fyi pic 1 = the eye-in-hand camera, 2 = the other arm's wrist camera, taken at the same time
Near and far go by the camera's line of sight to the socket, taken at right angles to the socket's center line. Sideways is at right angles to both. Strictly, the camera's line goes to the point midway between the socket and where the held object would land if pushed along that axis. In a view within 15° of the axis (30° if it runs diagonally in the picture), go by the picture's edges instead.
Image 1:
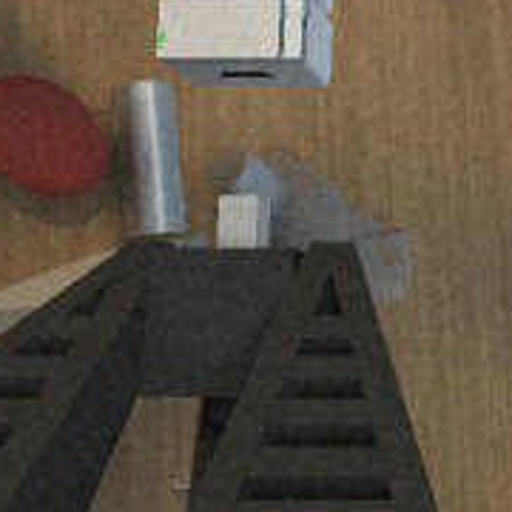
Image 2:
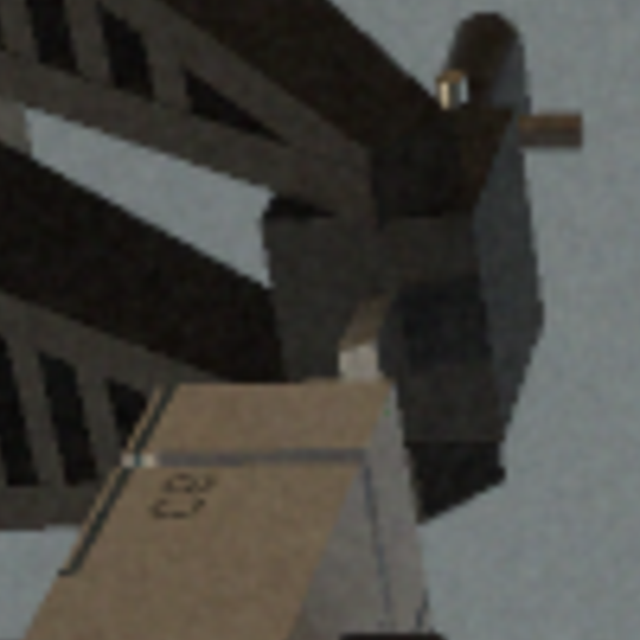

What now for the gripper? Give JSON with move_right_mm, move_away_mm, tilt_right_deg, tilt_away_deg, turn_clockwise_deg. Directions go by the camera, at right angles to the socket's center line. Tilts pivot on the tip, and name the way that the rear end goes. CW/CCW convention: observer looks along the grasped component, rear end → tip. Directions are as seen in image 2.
{"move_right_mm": -0.3, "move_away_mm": 0.1, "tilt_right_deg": 0, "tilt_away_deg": 0, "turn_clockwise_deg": 0}
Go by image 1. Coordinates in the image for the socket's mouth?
(246, 74)
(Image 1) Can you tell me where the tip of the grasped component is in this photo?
(241, 197)
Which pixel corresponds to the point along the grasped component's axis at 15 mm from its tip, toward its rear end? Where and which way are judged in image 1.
(233, 361)
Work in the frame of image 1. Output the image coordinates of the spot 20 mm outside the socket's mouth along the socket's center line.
(235, 289)
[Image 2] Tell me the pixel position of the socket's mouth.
(302, 507)
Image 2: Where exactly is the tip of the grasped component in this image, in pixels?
(362, 384)
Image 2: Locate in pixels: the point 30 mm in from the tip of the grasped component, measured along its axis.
(472, 125)
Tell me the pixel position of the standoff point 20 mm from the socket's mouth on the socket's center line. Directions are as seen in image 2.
(391, 301)
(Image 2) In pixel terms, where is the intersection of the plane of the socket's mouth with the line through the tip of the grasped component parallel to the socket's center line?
(308, 508)
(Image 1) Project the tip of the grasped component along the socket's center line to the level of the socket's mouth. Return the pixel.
(247, 75)
